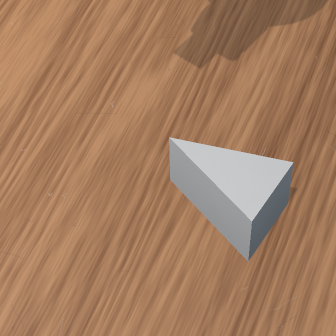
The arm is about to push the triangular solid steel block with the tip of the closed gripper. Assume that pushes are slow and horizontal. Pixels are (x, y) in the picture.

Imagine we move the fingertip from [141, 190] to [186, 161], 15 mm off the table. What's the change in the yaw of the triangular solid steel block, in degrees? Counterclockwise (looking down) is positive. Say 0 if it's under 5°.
-25
